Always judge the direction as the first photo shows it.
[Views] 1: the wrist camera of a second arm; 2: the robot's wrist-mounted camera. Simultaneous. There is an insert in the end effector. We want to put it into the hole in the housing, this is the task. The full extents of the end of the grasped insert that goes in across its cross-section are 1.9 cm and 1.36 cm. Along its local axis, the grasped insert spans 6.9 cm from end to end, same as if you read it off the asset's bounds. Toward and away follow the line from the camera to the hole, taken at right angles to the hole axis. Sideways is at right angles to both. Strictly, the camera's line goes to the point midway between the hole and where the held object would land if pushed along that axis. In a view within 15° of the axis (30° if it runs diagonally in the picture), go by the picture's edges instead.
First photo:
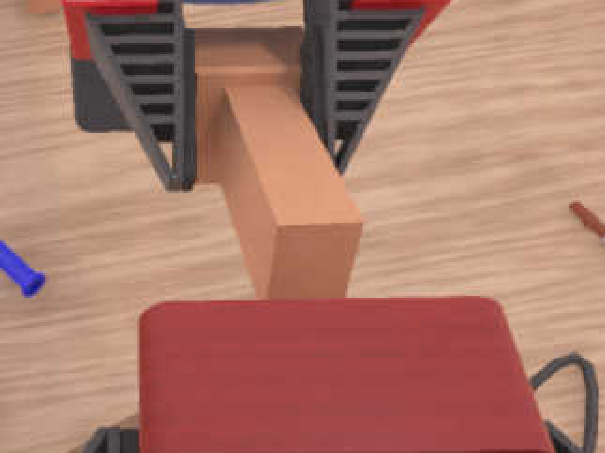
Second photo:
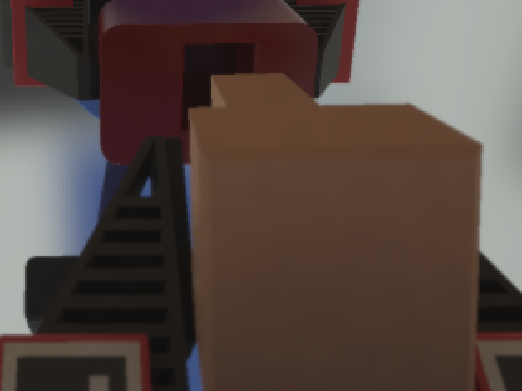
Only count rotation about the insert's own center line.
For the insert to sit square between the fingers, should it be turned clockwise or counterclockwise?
Counterclockwise
